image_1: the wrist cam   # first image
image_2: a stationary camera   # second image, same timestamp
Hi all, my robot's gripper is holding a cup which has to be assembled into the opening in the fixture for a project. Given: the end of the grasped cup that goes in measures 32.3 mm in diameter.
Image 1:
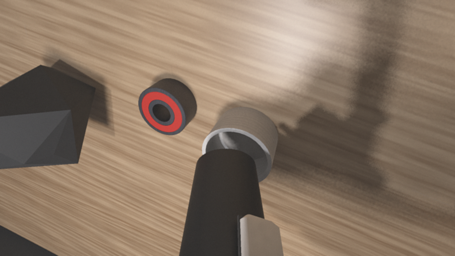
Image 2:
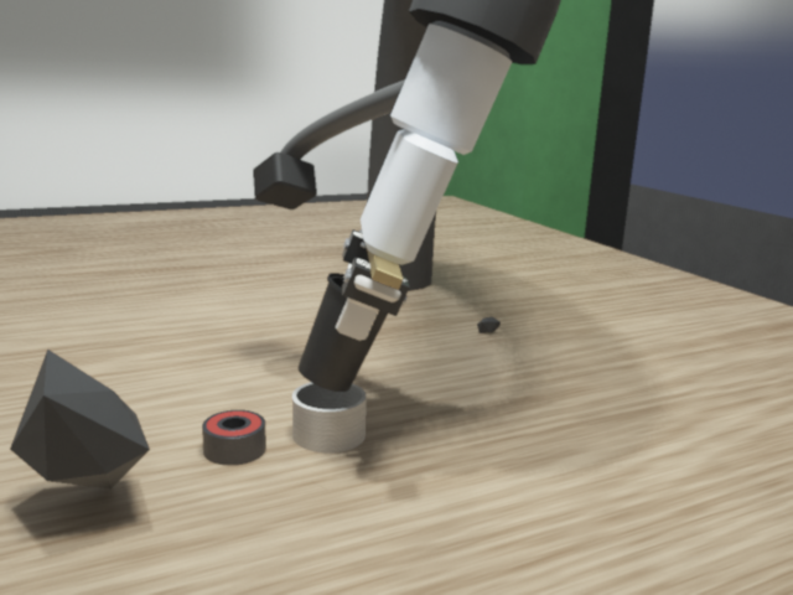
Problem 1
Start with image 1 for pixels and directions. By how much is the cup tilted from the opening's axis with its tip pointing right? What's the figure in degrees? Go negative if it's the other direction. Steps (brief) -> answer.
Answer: Tip at [225, 167]
30 mm back along its center line: [225, 223]
If it were straight, that would be at [203, 213]
The difference has a component of 24.0 px right
At about 2.27 px/mm, that's 24.0 / 2.27 = 10.6 mm
Its tail end leans asin(10.6 / 30) = 21° that way, so its tip points left
So: -21

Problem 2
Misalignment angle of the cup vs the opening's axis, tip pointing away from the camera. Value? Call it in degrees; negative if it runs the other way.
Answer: -6

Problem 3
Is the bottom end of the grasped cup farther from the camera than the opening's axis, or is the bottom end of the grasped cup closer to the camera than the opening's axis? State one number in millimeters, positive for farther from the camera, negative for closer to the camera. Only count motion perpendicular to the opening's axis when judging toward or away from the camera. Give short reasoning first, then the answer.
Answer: Image 1: tip at [225, 167], opening at [235, 158]
Image 2: tip at [324, 377], opening at [329, 395]
Let g be the gap along the axis, d the offset away from image 1's camera, and s the offset to the right in image 1
s ≈ -2.7 mm
In image 1 it looks 6.4 mm out along the axis: 0.69 g + 0.72 d + 0.01 s = 6.4
In image 2 it looks 10.2 mm out along the axis: 0.91 g - 0.4 d + 0.13 s = 10.2
Solving: g = 10.9 mm, d = -1.5 mm
So: -1.5
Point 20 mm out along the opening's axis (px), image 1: [224, 183]
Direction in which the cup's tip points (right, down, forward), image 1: [0.00, -0.71, 0.71]
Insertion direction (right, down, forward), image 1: [0.31, -0.52, 0.79]
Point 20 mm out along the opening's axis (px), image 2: [329, 362]
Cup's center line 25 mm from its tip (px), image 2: [340, 338]
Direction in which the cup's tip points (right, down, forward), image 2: [-0.40, 0.89, 0.23]
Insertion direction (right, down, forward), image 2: [-0.04, 0.95, 0.30]
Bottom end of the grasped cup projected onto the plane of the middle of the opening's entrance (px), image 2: [324, 394]
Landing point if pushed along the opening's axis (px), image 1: [231, 155]

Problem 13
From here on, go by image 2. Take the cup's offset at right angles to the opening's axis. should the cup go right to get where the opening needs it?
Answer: yes
